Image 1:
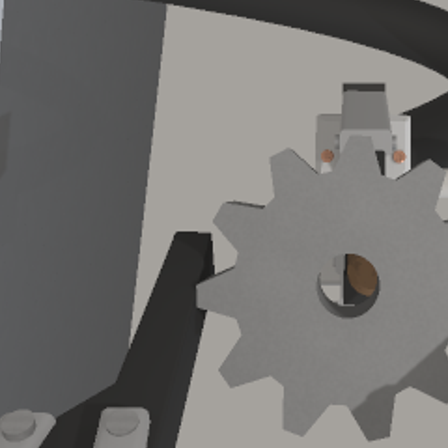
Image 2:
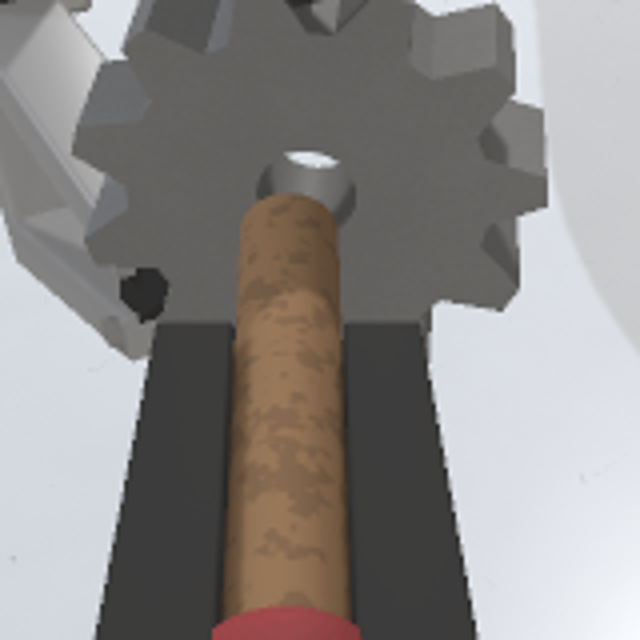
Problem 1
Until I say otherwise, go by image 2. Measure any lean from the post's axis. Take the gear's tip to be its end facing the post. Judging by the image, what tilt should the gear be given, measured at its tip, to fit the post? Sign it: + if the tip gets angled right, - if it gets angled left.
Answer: 5°

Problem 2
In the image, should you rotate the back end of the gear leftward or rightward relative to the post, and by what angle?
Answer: Leftward, 5°

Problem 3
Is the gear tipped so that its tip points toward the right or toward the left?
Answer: Its tip points toward the left.

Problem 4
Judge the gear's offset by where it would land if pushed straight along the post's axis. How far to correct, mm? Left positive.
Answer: 1.9 mm

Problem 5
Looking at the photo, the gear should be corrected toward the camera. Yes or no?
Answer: Yes

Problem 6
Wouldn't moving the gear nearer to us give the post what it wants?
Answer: Yes
